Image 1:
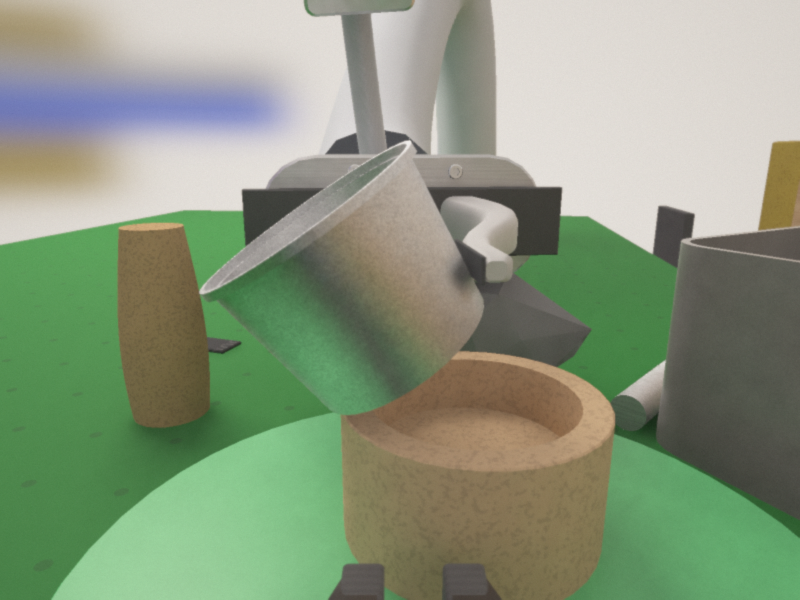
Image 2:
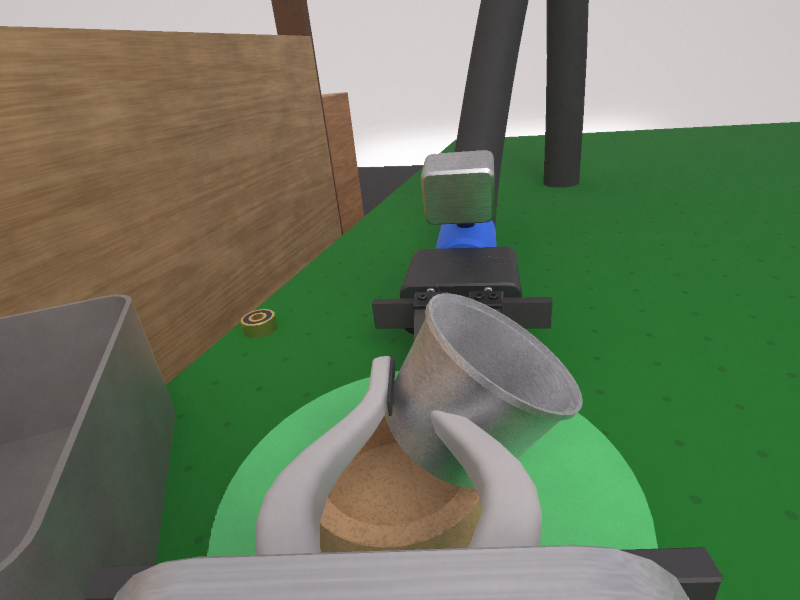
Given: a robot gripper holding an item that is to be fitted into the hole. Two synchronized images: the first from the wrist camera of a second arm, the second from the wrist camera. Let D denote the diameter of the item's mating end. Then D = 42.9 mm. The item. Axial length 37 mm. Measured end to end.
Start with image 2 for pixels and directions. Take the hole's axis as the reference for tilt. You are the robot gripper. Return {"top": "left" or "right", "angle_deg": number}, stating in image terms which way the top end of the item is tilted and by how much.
{"top": "right", "angle_deg": 34}
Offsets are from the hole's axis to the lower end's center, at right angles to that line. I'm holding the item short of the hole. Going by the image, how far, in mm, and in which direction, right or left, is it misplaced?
17.1 mm, right
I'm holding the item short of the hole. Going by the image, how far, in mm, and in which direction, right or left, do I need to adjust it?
17.1 mm, left
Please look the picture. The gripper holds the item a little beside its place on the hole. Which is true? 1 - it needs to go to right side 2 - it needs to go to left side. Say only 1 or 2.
2
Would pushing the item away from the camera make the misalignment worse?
No
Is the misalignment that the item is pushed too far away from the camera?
No
